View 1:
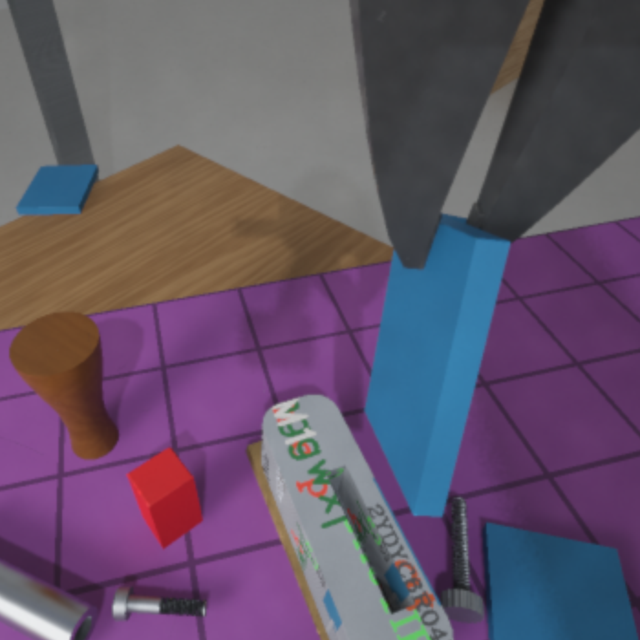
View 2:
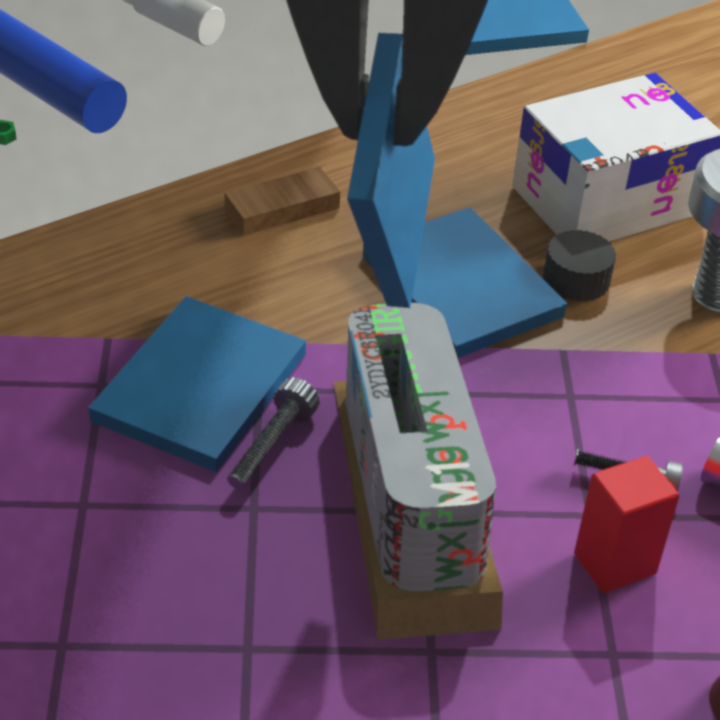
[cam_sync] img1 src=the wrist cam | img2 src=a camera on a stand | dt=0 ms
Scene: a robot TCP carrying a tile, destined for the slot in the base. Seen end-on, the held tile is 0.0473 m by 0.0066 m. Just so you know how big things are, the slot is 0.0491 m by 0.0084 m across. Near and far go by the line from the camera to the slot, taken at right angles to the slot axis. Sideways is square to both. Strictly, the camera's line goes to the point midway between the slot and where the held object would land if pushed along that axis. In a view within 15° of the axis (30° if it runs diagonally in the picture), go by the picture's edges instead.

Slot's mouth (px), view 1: [366, 533]
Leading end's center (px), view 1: [397, 456]
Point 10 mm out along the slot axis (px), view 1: [371, 523]
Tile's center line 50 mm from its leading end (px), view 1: [435, 273]
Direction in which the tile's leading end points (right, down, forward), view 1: [-0.10, 0.95, 0.31]
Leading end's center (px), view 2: [411, 231]
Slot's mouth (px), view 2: [400, 381]
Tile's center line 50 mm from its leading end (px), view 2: [383, 140]
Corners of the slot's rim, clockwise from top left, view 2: [375, 334], [401, 333], [428, 431], [399, 433]
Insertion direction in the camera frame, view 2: [-0.03, 0.80, 0.60]
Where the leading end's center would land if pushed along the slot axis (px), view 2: [401, 386]
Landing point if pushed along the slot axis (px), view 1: [363, 526]
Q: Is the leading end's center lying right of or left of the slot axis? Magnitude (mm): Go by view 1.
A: Left, 1.8 mm
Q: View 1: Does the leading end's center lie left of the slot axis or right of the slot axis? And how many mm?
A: Left, 1.8 mm
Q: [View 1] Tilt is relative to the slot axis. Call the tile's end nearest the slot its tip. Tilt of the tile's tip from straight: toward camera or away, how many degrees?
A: Toward, 30.2°
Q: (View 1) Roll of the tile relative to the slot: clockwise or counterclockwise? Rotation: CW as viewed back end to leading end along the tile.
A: Clockwise
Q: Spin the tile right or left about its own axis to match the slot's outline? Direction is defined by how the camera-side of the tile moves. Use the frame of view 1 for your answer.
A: Right
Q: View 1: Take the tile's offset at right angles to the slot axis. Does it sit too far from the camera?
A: Yes.
